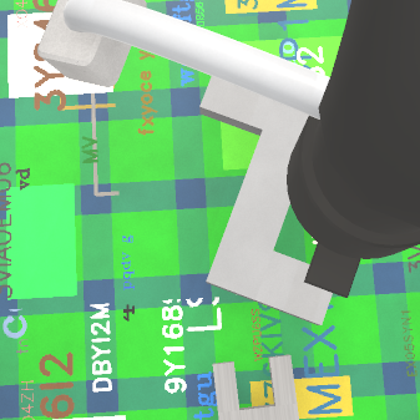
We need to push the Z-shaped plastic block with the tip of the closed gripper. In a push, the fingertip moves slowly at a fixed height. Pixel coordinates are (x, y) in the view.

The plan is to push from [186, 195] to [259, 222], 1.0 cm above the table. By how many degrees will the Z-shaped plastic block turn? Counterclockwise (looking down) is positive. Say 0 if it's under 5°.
17
